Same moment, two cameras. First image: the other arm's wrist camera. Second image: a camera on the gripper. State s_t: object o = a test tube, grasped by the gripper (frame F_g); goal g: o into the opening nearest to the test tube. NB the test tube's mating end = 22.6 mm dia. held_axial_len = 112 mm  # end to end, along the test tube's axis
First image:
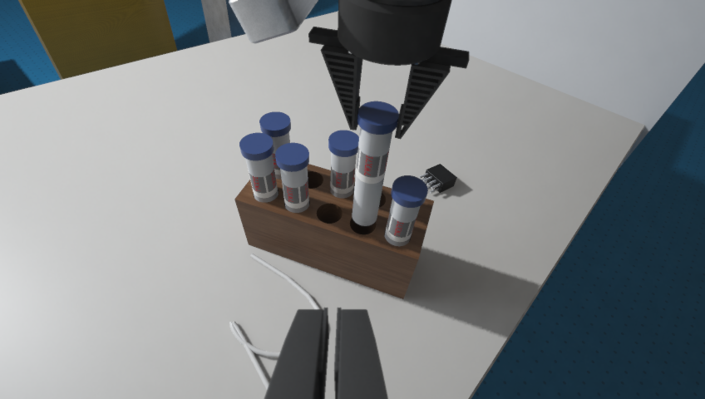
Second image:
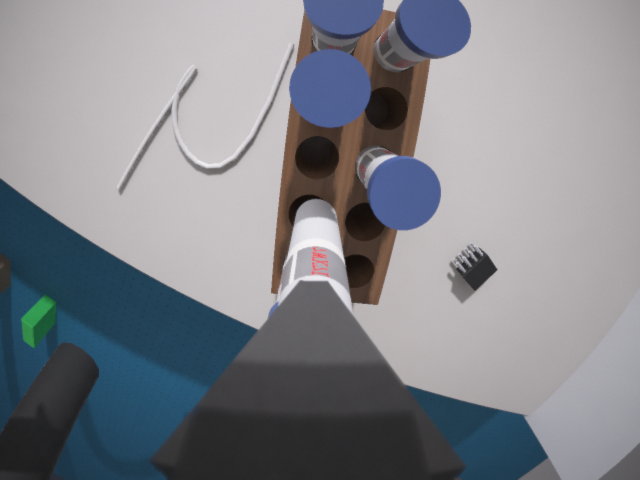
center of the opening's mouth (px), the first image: (362, 223)
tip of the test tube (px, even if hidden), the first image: (364, 216)
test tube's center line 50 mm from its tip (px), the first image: (369, 178)
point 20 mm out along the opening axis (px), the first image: (364, 210)
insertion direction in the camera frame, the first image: [-0.06, 0.65, 0.76]
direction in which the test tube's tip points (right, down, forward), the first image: [-0.06, 0.65, 0.76]
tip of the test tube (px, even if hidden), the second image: (316, 218)
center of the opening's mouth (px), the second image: (309, 214)
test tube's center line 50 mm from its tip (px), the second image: (315, 259)
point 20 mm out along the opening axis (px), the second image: (308, 227)
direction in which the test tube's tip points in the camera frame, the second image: [-0.01, -0.39, 0.92]
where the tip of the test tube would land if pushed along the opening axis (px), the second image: (316, 215)
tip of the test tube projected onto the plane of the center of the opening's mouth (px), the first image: (363, 220)
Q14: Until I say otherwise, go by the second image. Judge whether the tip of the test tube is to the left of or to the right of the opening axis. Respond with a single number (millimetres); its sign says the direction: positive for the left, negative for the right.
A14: -4.0
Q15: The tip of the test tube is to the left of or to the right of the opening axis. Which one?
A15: right
